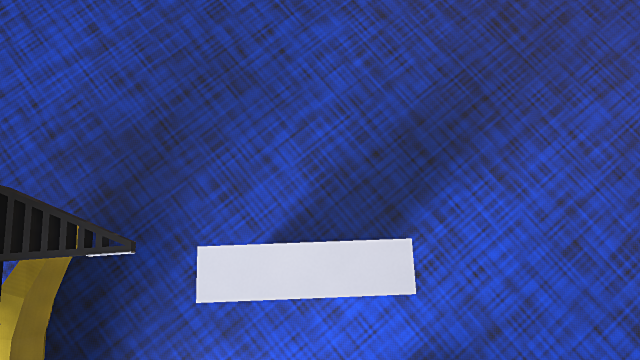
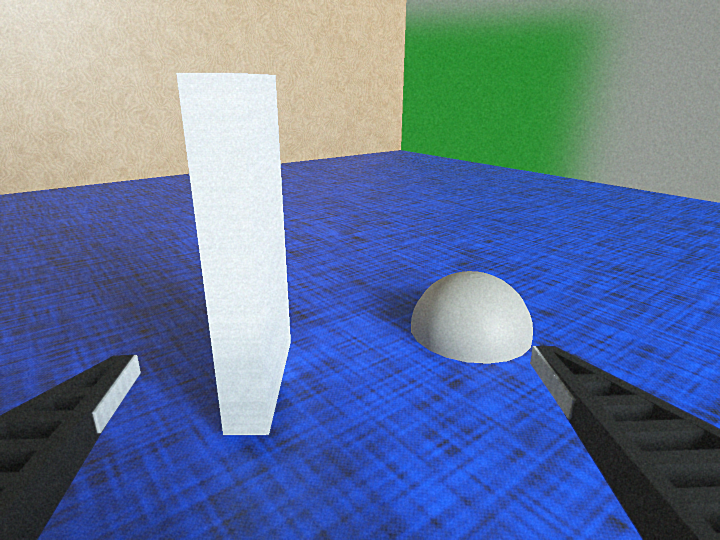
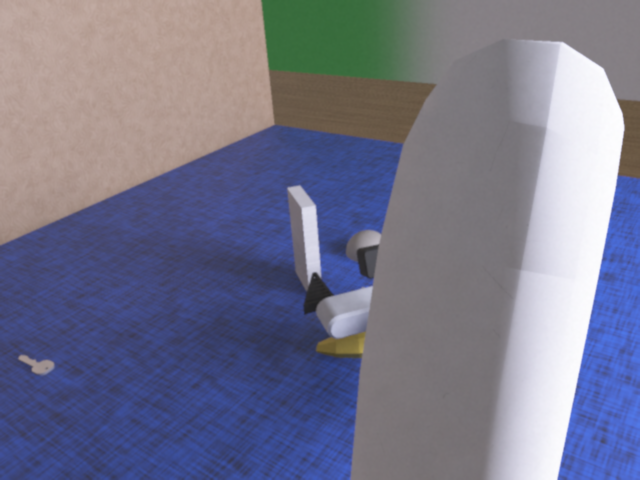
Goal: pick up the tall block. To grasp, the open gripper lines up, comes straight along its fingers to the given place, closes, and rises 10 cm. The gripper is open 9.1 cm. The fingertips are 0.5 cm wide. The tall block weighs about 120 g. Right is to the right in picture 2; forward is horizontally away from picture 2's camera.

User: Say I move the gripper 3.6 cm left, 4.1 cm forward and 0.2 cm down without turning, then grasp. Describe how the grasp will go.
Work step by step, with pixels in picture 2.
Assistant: Open fingertips: (78, 295) and (372, 290)
Their height above the table: 6.0 cm
Way in: clear.
Between the pads: nothing. They close 0.4 cm short of it.
Answer: The fingers miss it, and close on air.

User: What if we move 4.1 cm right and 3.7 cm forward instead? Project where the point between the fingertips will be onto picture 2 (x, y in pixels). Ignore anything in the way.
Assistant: (479, 293)

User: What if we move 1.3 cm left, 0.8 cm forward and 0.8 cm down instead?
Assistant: (290, 368)
